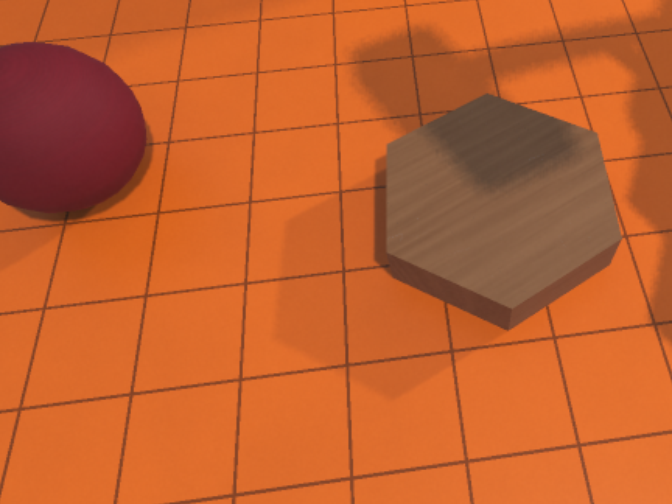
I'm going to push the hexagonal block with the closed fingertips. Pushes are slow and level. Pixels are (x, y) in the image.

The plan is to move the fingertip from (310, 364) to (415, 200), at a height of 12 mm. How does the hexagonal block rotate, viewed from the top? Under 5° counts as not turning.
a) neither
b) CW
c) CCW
b
